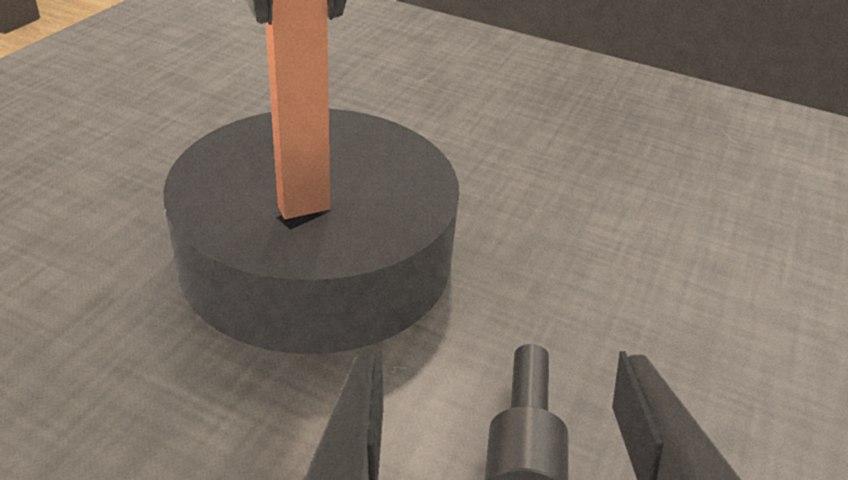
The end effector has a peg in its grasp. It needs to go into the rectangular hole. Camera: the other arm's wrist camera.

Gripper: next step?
Twist the peg 17° counterclockwise, as seen from its top. Then push it straight in.

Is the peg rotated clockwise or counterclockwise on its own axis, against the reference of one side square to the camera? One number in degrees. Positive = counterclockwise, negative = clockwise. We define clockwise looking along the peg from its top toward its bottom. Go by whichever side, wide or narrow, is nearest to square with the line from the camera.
+17

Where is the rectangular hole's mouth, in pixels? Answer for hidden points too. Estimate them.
[303, 214]

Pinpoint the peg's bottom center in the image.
[304, 207]

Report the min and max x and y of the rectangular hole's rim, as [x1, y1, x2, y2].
[275, 199, 331, 230]

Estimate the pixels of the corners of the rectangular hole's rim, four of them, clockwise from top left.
[275, 217], [316, 199], [331, 211], [290, 230]

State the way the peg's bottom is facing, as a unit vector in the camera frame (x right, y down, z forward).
[-0.07, 0.77, 0.63]

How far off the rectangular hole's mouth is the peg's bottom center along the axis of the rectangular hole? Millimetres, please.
2.3 mm

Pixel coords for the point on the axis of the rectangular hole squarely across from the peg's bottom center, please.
[303, 208]

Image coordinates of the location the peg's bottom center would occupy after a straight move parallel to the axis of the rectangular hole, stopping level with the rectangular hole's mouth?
[304, 213]

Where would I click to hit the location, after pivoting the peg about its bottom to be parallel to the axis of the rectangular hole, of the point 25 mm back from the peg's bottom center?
[301, 138]
